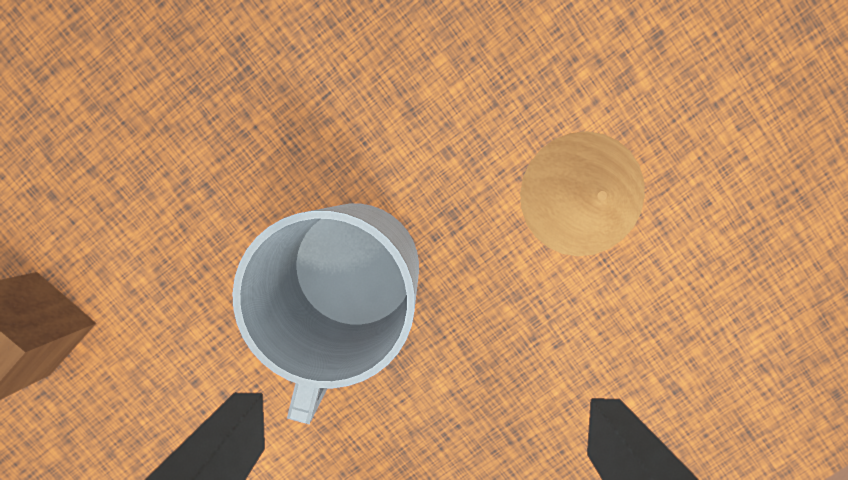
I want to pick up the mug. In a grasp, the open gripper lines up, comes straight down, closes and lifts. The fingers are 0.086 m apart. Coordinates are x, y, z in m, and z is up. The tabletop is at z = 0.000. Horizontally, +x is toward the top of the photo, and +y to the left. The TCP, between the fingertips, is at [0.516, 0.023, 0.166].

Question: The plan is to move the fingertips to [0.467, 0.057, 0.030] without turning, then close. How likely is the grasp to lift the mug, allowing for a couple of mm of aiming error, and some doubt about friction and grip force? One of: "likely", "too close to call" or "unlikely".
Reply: likely

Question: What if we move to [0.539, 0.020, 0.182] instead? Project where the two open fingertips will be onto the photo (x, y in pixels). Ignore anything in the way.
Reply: [244, 365] and [632, 371]

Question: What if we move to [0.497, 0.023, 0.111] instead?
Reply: [320, 390] and [533, 393]

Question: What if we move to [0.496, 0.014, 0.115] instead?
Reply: [341, 397] and [559, 401]

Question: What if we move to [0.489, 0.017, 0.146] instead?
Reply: [309, 467] and [578, 472]
